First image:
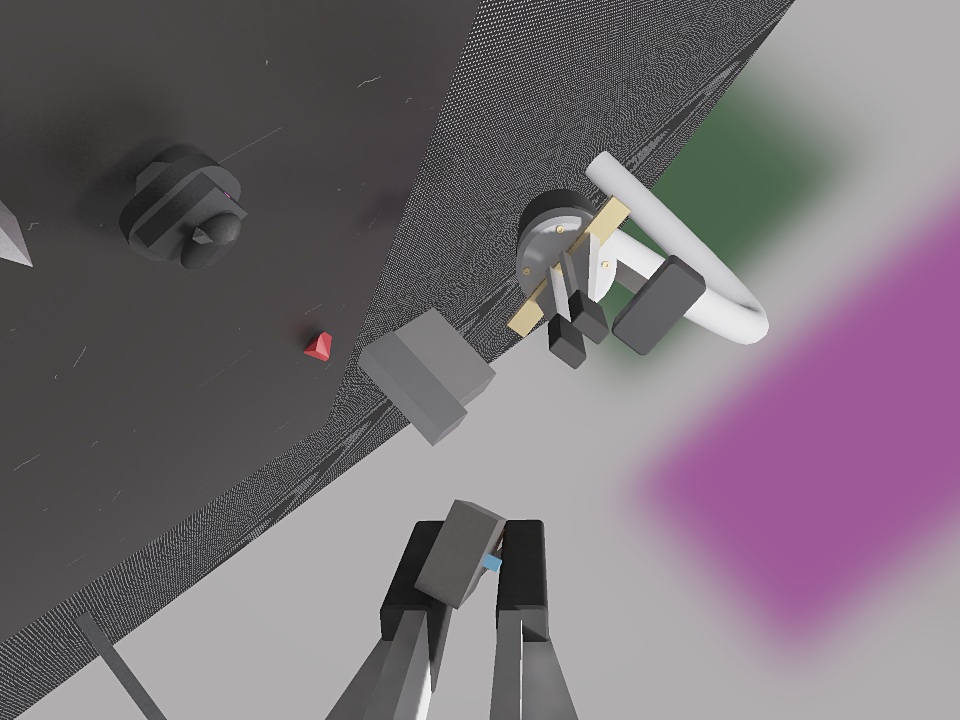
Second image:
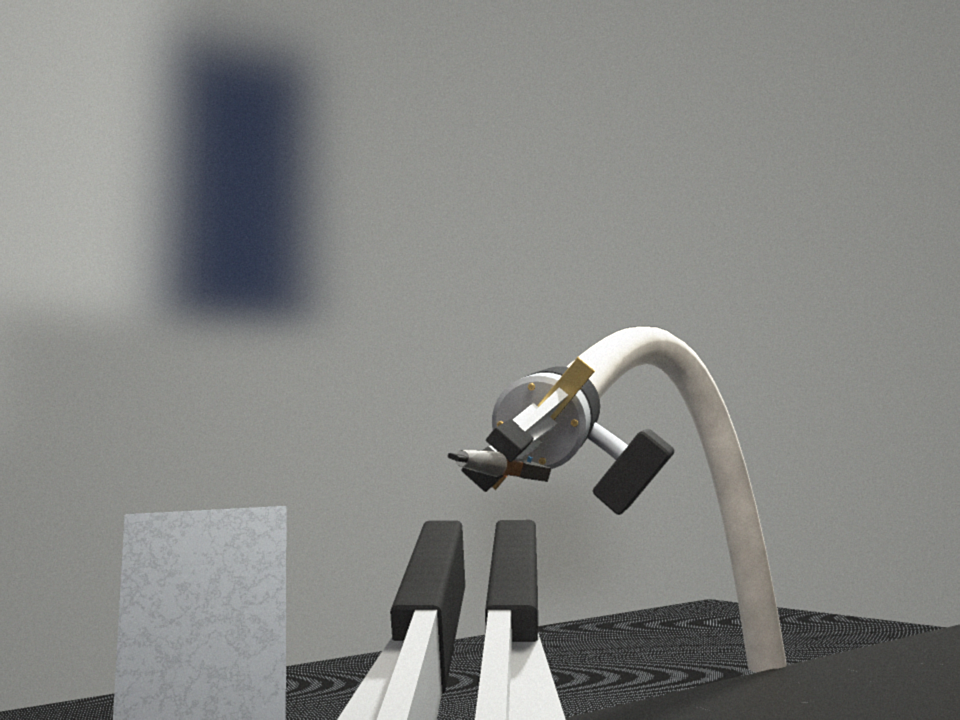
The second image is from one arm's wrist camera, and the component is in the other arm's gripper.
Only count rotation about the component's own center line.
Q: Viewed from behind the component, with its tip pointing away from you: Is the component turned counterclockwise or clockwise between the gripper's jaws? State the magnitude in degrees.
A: 26° clockwise
